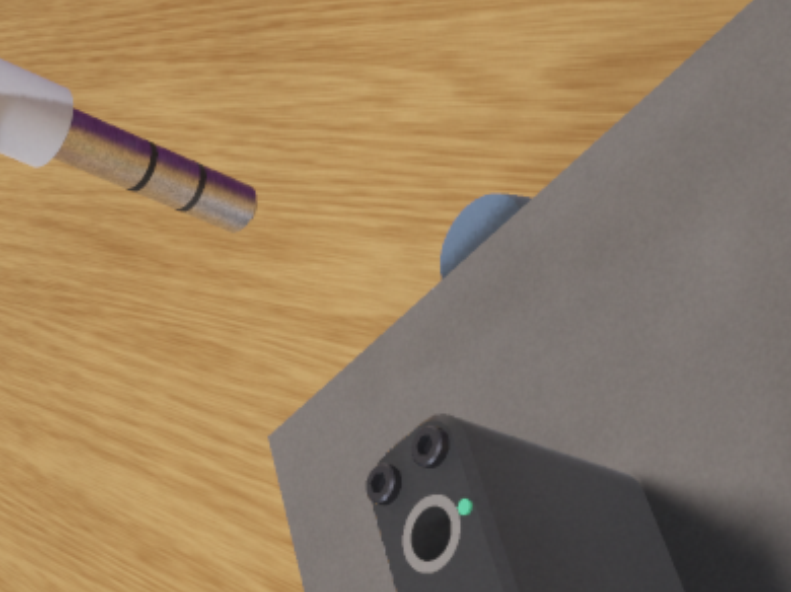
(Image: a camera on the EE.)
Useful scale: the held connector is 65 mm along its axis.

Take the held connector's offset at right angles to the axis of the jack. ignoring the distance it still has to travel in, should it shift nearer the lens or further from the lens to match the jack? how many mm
nearer the lens, 18.8 mm
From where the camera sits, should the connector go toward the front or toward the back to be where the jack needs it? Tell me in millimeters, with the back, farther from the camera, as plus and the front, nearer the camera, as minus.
-18.8 mm
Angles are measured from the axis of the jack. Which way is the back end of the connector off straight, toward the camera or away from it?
Toward the camera, by 2°.
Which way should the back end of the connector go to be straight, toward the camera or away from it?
Away from the camera, by 2°.
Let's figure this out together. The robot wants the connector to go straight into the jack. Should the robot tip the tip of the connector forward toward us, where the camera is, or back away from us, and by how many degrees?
Forward toward us, 2 degrees.
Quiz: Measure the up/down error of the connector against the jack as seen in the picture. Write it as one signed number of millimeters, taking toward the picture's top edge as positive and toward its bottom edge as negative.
+30.9 mm
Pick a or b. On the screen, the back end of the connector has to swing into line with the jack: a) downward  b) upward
a
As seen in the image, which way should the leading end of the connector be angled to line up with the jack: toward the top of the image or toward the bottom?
top
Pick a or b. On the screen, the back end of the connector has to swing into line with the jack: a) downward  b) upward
a
